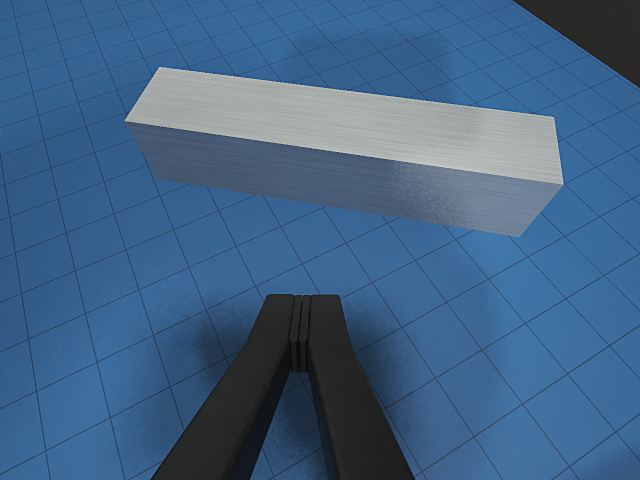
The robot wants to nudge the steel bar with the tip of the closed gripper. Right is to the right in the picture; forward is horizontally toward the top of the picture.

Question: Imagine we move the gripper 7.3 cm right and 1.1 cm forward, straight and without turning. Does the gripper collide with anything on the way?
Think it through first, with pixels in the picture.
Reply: Path of the gripper's tip: [303, 309] to [531, 276]
Height above the table: 1.1 cm to 1.1 cm
Nothing is in the way.
Answer: No

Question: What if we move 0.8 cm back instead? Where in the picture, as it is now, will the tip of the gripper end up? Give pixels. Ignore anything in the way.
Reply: [302, 333]
